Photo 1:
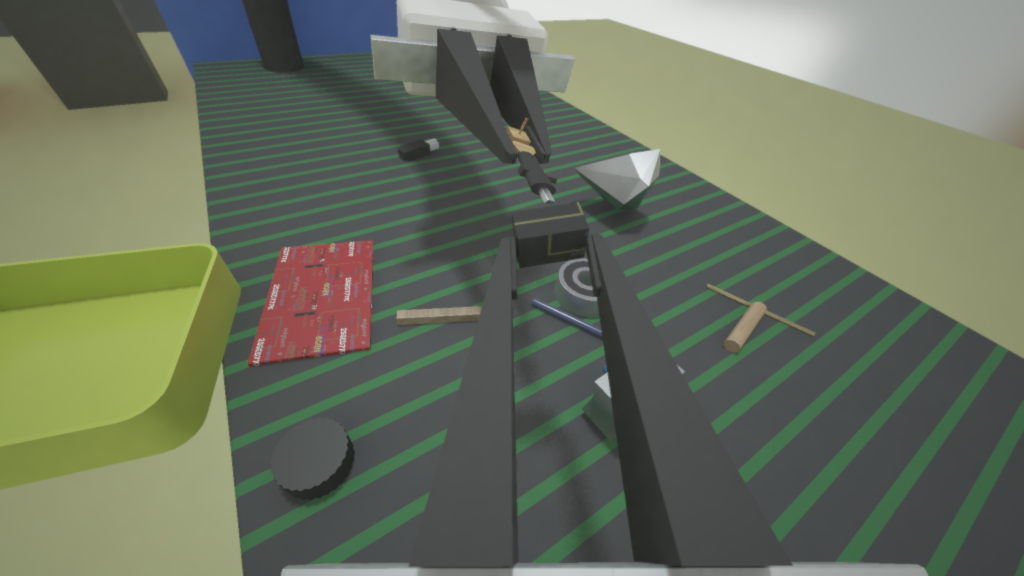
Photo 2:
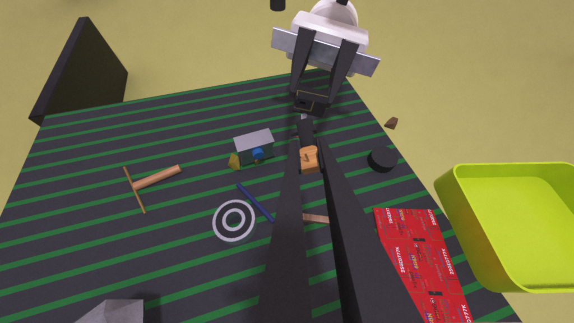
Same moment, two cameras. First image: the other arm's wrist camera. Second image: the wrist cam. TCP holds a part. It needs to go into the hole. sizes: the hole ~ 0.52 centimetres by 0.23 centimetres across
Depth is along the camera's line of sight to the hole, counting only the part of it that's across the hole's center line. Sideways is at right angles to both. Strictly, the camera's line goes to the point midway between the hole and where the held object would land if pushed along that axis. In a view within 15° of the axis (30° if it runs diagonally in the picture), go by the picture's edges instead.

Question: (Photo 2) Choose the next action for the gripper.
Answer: Swing the part's rear end 7° left, pivoting on its tip. Twist it 30° clockwise, as seen from its rear end. Move the part 1.2 mm left and 3.6 mm towards the camera. Then guide it straight in.
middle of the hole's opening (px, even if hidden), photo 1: [560, 211]
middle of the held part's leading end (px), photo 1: [550, 202]
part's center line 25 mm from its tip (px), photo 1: [531, 167]
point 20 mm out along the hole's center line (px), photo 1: [549, 180]
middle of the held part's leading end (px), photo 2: [303, 114]
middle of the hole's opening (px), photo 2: [302, 102]
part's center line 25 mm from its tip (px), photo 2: [306, 137]
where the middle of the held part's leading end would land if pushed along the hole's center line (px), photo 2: [303, 106]
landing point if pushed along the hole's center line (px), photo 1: [555, 218]
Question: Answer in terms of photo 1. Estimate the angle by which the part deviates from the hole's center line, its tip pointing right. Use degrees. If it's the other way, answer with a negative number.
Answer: 7
